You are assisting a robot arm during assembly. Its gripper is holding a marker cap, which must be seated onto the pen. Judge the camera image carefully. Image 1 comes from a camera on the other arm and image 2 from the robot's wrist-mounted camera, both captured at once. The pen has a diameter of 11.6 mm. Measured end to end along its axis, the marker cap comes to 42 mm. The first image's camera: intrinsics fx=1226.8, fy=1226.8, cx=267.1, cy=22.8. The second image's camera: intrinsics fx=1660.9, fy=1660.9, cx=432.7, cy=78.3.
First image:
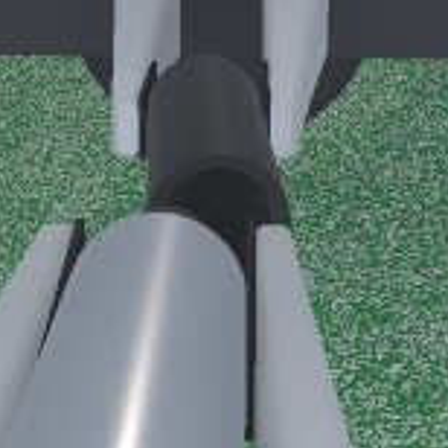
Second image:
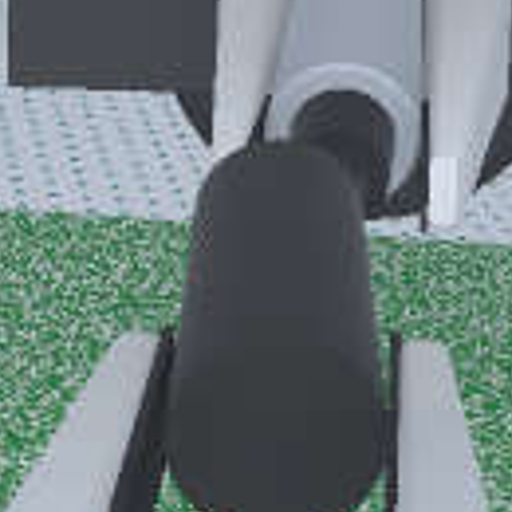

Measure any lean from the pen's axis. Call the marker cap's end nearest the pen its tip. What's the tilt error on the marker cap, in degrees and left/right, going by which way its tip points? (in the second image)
4° left
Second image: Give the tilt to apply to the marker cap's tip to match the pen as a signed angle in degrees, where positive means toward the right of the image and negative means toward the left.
+4°
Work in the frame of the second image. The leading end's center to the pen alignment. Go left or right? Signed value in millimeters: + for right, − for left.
5
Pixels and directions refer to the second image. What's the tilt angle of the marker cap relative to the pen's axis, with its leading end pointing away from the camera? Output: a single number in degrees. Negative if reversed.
4
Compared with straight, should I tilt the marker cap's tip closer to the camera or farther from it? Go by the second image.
Closer to the camera.
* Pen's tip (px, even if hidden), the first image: (170, 231)
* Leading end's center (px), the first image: (218, 223)
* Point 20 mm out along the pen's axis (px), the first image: (180, 175)
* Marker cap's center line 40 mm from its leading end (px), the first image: (204, 113)
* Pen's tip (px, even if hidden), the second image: (334, 207)
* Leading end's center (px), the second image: (278, 216)
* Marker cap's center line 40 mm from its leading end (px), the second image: (277, 424)
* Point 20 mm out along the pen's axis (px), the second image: (322, 305)
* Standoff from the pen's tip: 3 mm
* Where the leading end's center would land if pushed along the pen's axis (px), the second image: (280, 205)
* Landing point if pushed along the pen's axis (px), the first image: (217, 231)
